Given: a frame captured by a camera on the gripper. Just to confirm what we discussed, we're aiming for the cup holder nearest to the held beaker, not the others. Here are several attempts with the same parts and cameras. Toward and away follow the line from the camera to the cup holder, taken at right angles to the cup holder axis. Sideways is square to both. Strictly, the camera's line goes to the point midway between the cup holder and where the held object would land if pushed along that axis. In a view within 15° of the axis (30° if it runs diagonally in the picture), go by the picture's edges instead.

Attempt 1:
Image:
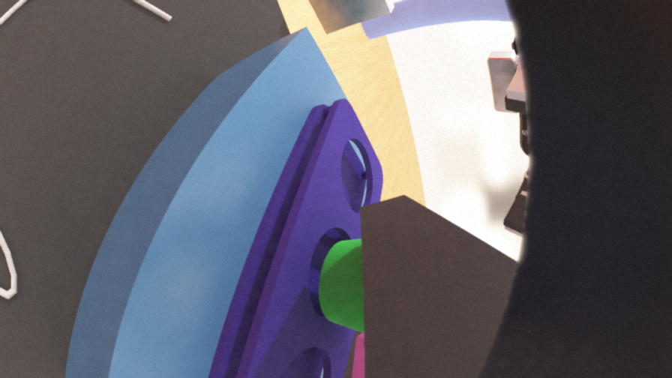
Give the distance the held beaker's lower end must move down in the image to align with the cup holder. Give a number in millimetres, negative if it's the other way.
-2.7
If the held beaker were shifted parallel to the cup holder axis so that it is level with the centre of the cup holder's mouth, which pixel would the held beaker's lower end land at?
(335,280)
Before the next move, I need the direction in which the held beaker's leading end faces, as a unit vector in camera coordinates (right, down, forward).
[-0.87, 0.07, 0.49]

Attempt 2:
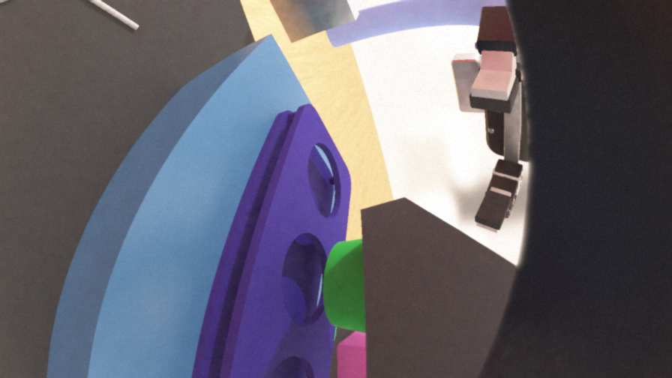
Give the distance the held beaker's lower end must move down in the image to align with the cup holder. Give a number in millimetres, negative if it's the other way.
-1.2
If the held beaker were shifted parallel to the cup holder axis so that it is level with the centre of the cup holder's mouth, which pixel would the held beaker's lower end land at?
(312,283)
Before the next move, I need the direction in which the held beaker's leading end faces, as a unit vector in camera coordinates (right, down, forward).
[-0.93, 0.09, 0.36]

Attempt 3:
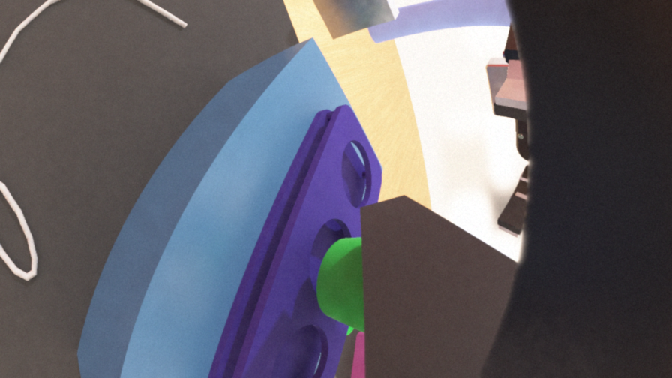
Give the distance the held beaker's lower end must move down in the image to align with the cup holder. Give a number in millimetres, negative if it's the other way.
-6.7
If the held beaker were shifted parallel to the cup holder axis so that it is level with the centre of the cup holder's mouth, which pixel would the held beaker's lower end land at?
(323,275)
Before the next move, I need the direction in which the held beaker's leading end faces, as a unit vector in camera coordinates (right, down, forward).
[-0.82, 0.03, 0.57]
